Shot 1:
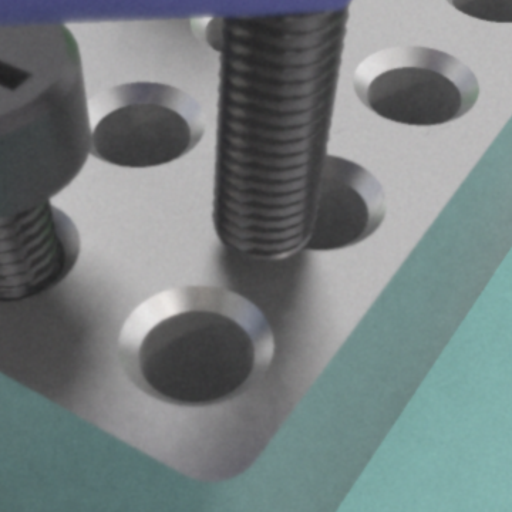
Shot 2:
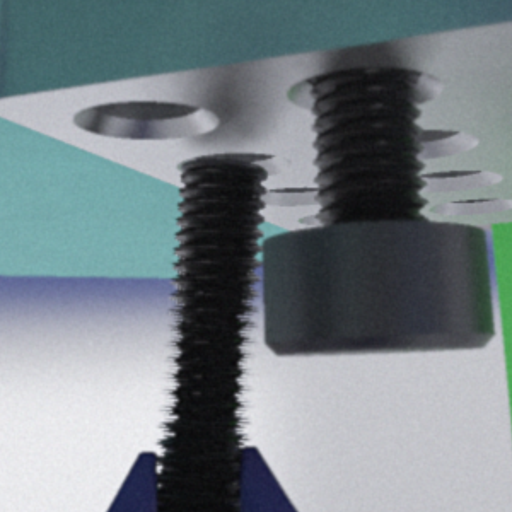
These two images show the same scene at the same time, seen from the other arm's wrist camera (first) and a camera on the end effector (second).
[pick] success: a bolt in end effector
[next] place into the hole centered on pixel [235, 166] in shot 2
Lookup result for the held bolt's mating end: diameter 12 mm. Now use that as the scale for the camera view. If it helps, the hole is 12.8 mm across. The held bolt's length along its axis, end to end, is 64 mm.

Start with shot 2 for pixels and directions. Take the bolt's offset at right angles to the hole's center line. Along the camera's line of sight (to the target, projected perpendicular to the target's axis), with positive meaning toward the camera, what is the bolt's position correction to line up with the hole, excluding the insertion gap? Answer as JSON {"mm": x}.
{"mm": -9.1}
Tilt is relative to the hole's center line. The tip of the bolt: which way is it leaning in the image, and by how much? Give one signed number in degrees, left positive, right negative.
-5°
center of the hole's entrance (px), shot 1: (317, 200)
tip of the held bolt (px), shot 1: (263, 224)
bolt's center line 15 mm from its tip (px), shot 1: (272, 130)
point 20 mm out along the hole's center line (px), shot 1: (327, 64)
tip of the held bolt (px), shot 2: (224, 167)
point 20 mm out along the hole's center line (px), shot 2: (237, 309)
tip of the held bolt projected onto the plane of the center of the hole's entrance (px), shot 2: (224, 151)
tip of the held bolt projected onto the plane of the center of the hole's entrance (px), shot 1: (262, 238)
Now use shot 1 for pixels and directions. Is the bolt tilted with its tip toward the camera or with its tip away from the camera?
It's tilted 4° with its tip away from the camera.
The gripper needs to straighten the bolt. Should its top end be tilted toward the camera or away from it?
away
